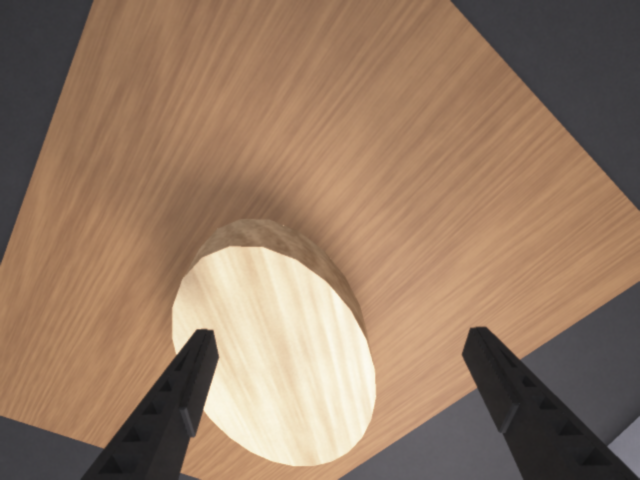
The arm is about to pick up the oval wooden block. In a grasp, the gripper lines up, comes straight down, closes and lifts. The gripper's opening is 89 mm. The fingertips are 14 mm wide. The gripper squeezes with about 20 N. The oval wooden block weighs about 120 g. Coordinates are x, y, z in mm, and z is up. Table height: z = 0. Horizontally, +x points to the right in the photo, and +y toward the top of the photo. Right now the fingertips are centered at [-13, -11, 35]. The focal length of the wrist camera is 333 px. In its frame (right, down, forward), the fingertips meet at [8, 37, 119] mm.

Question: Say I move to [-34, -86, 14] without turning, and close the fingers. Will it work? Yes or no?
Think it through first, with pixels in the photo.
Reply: Open fingertips: [209, 414] and [379, 412]
Their height above the table: 14 mm
Way in: clear.
The fingers overlap it by 7 mm from their tips.
Width at the pads: 79 mm
Once gripped, the pads press on it about 15° from head-on.
Weight: about 120 g
Center of mass: [283, 363], 34 mm horizontally from the middle of where it's gripped
The pads can hold that.
Answer: Yes
